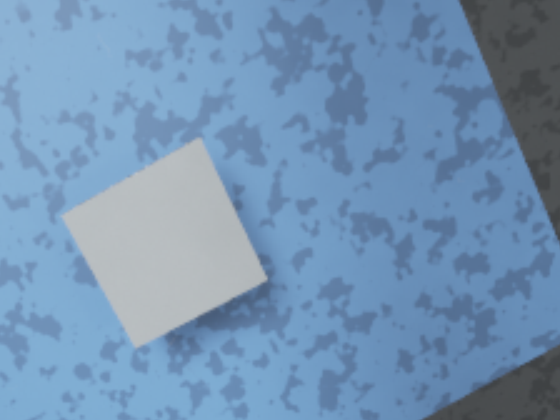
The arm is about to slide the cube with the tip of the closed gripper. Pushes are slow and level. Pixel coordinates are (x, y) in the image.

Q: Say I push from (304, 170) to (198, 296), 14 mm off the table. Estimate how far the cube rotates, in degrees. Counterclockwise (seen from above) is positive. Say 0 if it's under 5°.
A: -46
